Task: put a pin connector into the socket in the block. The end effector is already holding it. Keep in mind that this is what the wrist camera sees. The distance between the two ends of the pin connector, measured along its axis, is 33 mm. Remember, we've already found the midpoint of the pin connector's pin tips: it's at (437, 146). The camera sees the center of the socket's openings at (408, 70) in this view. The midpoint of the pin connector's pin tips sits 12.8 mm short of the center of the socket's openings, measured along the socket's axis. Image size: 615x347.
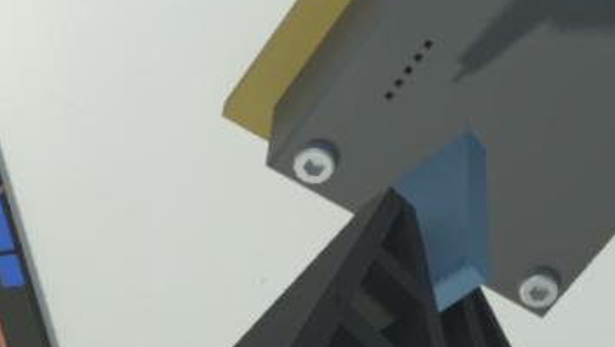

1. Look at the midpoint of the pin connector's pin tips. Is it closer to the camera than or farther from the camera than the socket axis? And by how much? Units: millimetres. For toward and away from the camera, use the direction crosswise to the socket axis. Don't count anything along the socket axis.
5 mm farther
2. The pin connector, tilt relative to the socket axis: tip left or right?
right
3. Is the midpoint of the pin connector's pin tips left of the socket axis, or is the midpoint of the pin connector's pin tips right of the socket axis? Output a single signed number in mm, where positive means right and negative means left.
2
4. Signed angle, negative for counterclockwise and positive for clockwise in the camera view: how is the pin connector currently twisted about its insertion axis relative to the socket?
15.3°
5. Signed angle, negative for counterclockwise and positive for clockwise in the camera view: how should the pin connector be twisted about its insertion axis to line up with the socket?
-15.3°
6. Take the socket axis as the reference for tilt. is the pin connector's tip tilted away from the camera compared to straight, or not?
yes
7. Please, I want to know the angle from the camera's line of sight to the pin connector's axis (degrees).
28.1
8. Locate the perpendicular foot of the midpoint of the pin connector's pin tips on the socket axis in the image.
(415, 117)
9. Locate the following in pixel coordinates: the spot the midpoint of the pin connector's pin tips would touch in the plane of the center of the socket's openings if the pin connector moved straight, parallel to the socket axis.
(429, 97)
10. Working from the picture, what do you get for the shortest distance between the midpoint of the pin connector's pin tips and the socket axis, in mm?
6
